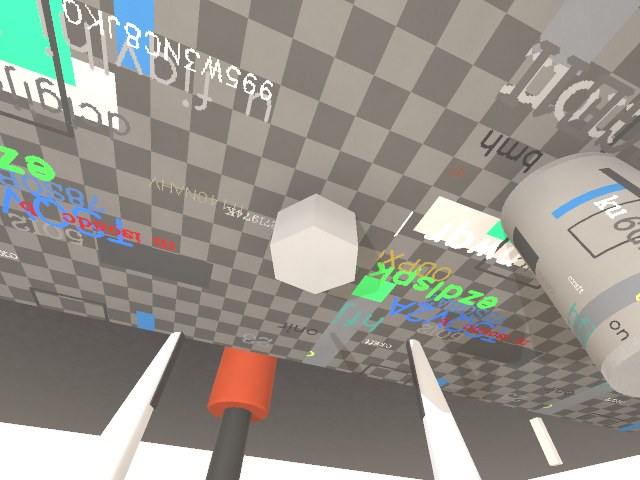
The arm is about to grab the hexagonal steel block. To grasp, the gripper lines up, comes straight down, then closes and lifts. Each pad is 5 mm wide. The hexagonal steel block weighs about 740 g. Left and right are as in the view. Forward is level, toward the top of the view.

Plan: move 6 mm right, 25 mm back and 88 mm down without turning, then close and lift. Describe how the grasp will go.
It's held firmly, and lifts cleanly.

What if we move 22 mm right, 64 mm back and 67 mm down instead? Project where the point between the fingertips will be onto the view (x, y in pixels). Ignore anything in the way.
[336, 303]

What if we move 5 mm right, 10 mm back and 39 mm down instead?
[310, 286]

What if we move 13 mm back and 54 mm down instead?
[304, 270]

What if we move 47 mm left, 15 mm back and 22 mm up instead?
[184, 397]

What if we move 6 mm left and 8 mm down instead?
[282, 322]

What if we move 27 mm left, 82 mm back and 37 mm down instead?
[269, 350]

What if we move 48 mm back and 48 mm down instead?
[305, 311]

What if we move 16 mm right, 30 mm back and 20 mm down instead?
[327, 333]
